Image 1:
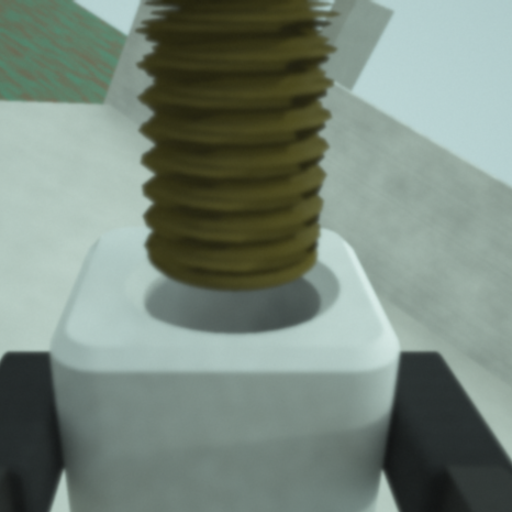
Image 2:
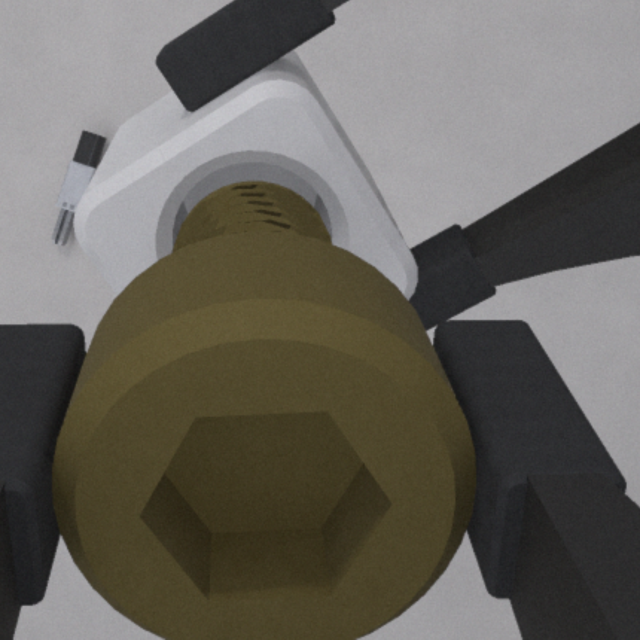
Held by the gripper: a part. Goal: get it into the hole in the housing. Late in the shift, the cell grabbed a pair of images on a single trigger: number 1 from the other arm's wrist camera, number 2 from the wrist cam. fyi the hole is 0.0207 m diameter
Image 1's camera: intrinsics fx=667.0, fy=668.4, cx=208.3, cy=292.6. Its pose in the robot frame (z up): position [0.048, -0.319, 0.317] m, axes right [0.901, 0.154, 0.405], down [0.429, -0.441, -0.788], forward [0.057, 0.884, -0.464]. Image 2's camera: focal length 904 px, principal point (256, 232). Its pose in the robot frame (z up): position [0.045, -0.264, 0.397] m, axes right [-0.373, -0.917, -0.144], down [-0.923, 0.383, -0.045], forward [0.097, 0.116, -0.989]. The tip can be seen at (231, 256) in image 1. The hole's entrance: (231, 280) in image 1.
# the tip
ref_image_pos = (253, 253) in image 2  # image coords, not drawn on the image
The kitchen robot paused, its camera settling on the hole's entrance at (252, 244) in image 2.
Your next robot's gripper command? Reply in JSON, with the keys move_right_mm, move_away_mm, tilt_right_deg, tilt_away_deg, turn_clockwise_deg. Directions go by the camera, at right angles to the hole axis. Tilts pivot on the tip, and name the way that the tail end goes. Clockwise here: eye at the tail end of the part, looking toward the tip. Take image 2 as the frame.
{"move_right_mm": 0.0, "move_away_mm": 0.0, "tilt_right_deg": 0, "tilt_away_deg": 0, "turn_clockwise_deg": 0}
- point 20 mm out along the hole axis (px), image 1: (234, 103)
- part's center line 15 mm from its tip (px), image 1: (234, 122)
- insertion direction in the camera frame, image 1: [0.00, 0.89, 0.45]
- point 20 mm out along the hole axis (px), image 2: (256, 310)
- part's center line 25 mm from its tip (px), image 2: (257, 345)
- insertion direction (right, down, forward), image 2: [-0.02, -0.34, 0.94]
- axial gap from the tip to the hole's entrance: 3 mm
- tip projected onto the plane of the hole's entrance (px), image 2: (252, 245)
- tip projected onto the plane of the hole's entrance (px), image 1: (231, 280)
